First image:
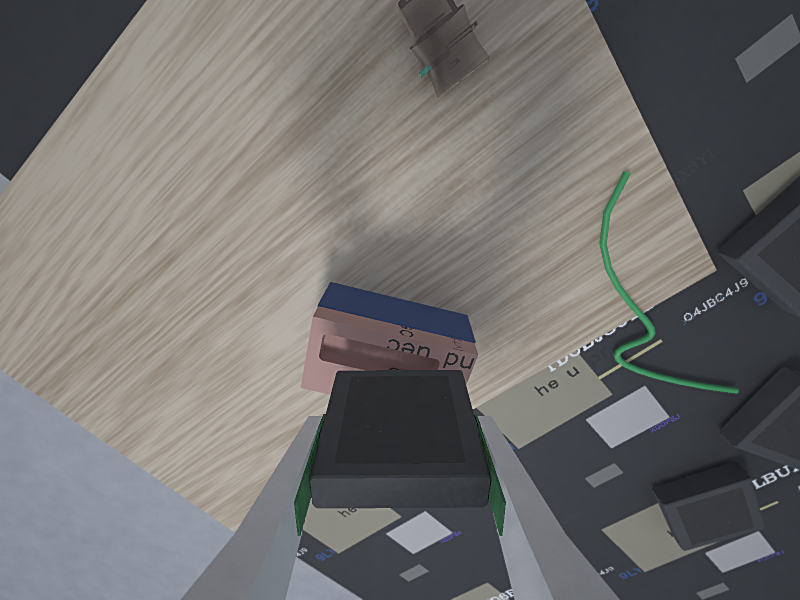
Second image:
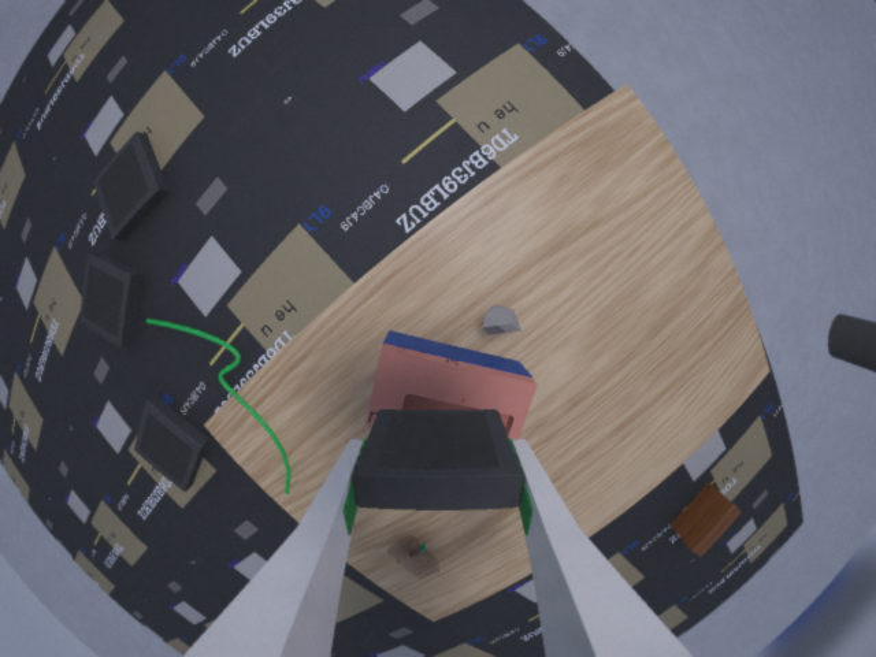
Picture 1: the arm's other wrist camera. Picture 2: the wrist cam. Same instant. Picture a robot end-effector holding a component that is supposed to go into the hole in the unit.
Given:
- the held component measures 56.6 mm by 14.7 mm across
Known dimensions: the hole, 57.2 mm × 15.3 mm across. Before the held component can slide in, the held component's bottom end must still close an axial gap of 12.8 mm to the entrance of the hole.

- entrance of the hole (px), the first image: [379, 360]
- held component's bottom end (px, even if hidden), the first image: [399, 382]
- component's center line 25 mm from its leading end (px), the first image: [399, 422]
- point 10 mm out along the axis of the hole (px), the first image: [377, 372]
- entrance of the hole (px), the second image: [457, 418]
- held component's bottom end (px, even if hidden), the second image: [438, 423]
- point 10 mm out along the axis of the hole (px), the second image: [459, 427]
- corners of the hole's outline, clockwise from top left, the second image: [405, 392], [515, 416], [506, 441], [399, 420]
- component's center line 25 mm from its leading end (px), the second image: [438, 449]
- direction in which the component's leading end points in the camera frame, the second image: [0.01, -0.18, 0.98]
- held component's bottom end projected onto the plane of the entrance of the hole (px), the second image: [437, 412]
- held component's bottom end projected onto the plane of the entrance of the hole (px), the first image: [400, 366]

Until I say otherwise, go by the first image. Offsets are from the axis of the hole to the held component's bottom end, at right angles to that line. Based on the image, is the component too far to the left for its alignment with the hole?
No

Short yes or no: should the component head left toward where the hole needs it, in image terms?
Yes

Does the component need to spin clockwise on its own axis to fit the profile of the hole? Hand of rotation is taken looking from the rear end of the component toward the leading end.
yes

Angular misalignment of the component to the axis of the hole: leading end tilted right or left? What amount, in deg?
2° left
